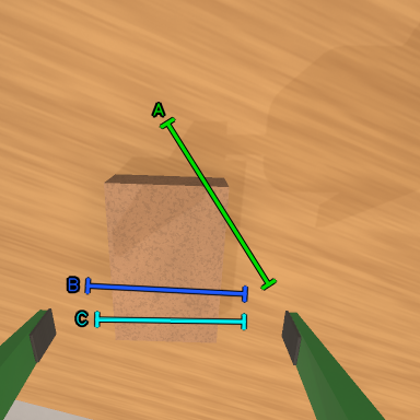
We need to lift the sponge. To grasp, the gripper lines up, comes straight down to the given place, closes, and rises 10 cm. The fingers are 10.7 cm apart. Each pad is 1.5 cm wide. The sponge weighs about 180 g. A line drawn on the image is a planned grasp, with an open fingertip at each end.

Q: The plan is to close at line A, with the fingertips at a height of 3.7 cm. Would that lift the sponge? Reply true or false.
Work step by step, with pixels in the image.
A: Open fingertips: [167, 123] and [268, 284]
Way in: clear.
Between the pads: nothing. They close 0.7 cm short of it.
Answer: false
